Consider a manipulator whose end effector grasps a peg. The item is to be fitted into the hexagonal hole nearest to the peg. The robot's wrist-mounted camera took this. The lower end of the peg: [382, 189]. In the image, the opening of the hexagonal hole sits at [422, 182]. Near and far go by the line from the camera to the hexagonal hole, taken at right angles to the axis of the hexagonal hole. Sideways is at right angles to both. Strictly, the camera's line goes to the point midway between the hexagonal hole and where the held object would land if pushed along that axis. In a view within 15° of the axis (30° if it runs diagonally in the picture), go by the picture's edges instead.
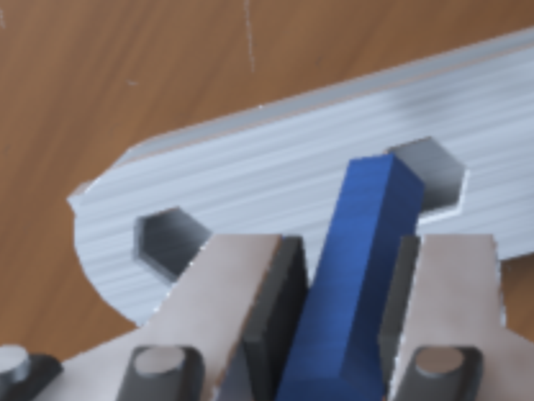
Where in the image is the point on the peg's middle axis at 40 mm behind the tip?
[331, 390]

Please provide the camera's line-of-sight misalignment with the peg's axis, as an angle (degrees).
34°

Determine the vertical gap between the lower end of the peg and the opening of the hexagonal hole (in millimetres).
21 mm

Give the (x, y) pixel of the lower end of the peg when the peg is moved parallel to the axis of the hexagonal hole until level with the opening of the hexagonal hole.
[404, 135]

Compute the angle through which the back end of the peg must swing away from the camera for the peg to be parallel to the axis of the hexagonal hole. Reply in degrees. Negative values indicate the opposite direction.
-9

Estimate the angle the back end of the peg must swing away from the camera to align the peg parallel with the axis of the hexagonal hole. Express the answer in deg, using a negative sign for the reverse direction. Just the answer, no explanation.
-9

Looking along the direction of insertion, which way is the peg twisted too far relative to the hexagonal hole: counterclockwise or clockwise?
clockwise

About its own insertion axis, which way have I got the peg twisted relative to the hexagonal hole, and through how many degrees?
Clockwise, through 7 degrees.

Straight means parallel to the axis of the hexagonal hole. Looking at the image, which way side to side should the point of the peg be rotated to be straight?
Right

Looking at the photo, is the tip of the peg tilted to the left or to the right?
To the left.

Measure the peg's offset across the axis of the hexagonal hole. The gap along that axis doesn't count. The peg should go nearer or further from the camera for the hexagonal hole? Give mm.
Further, 6 mm.

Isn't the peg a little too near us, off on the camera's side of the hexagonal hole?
Yes
